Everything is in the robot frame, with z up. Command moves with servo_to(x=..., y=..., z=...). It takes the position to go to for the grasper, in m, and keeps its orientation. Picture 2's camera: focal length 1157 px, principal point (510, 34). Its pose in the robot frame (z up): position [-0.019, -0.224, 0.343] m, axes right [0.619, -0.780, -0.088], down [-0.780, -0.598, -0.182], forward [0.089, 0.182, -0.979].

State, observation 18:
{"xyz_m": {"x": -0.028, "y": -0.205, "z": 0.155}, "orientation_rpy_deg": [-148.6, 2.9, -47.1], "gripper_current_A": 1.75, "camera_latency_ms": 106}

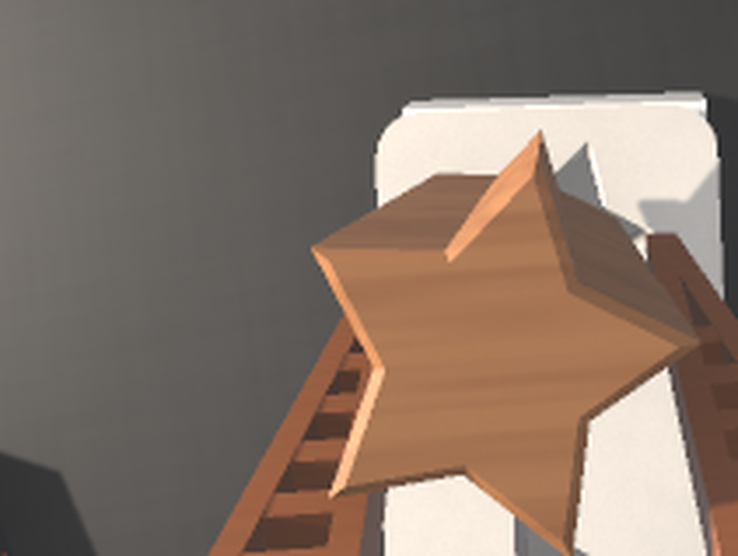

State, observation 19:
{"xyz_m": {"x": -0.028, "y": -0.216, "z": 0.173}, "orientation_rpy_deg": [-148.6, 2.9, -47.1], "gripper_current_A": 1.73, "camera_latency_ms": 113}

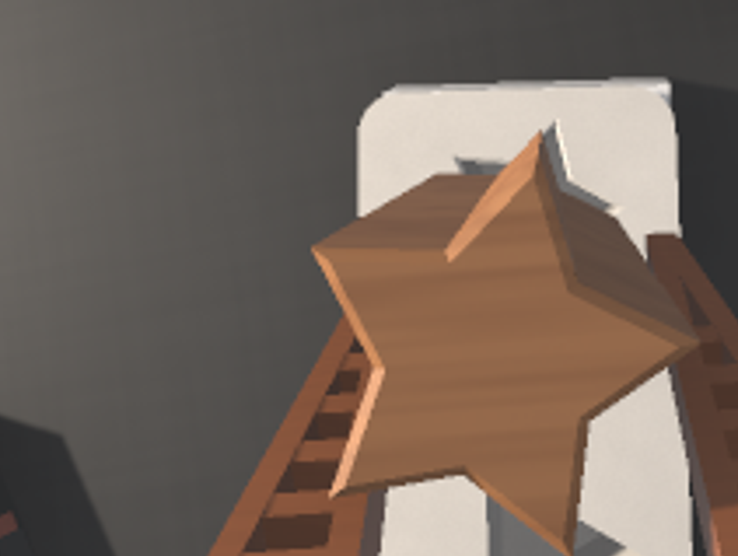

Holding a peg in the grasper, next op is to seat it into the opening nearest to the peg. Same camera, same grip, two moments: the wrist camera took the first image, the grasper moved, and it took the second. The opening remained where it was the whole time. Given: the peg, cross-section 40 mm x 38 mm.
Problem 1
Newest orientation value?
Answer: [-148.6, 2.9, -47.1]

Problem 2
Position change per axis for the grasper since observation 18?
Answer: {"x": 0.000, "y": -0.011, "z": 0.018}

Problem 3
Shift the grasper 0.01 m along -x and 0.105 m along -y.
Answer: servo_to(x=-0.038, y=-0.321, z=0.173)

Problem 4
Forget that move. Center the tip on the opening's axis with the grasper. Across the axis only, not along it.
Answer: servo_to(x=-0.028, y=-0.216, z=0.173)
